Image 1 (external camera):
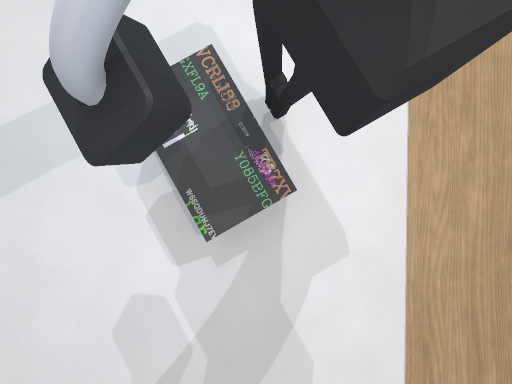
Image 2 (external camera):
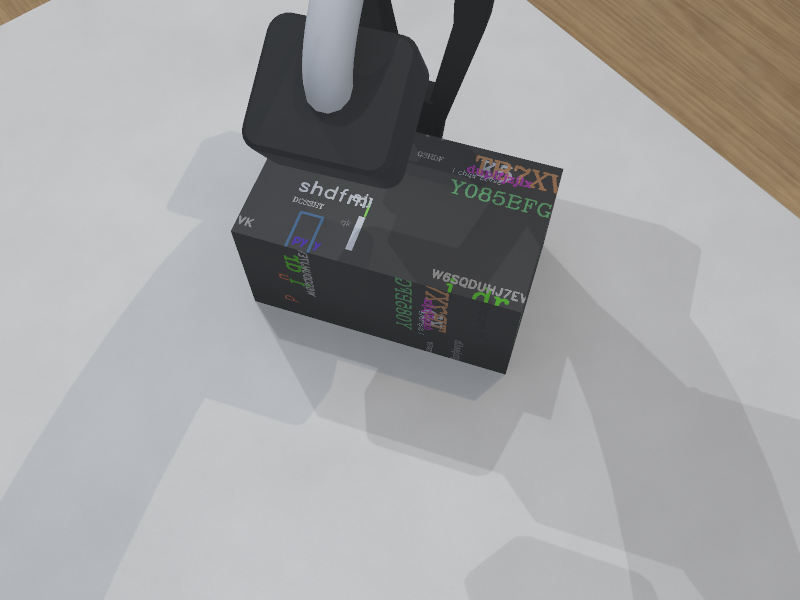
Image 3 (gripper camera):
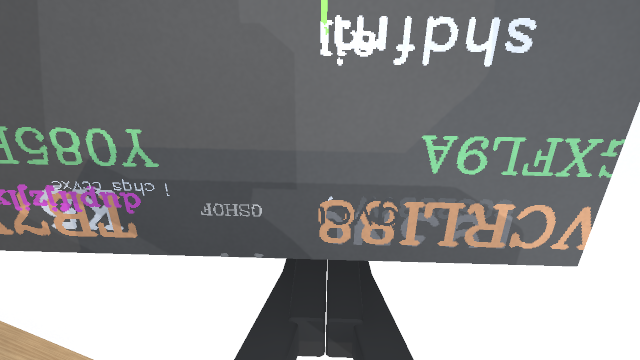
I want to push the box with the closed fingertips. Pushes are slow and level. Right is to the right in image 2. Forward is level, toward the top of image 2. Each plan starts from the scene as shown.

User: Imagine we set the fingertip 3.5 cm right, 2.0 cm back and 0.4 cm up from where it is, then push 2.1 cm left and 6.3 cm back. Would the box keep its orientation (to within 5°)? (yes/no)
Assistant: no

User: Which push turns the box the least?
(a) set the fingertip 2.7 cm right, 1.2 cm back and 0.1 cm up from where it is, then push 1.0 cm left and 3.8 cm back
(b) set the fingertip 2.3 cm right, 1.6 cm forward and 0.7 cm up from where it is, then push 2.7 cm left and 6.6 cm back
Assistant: (b)

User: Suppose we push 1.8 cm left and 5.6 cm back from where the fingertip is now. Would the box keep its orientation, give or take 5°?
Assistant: No.

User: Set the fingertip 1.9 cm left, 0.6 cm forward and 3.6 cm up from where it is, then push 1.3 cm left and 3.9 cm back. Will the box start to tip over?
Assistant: No.

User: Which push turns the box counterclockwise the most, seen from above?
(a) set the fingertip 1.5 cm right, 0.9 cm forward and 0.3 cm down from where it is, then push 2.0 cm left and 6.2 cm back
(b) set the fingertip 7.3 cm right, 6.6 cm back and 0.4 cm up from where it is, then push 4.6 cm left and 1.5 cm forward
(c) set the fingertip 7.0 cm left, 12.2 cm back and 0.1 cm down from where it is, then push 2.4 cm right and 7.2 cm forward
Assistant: (b)

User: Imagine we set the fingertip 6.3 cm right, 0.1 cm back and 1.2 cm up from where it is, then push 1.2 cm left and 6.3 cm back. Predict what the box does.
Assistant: It slides, and turns clockwise by about 15° (seen from above).

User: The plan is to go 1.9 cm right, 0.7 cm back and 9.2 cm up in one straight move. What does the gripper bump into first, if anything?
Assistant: Nothing
